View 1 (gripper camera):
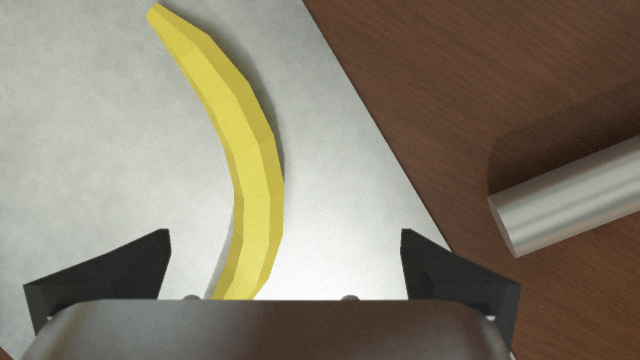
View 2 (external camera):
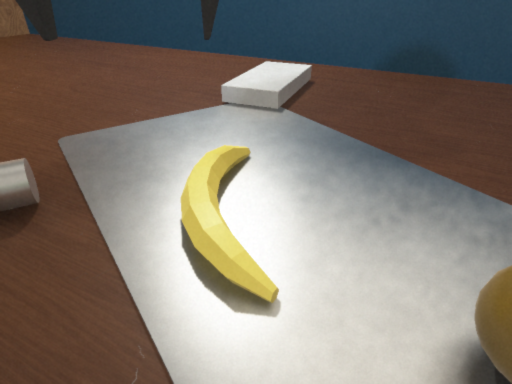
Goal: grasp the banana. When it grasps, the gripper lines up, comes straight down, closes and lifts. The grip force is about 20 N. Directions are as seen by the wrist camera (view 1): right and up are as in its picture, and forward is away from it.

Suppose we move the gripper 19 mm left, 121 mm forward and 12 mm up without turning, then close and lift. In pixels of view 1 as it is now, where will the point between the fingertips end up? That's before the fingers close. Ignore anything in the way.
(264, 192)

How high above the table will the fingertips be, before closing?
7 mm

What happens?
It's held firmly, and lifts cleanly.

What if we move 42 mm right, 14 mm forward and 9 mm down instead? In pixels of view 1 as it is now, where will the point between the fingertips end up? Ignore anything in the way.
(411, 261)

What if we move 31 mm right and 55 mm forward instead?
(369, 225)

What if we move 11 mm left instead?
(251, 240)

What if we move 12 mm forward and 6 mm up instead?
(287, 218)

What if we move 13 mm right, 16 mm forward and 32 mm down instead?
(325, 328)

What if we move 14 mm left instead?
(239, 240)

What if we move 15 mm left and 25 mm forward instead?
(248, 232)
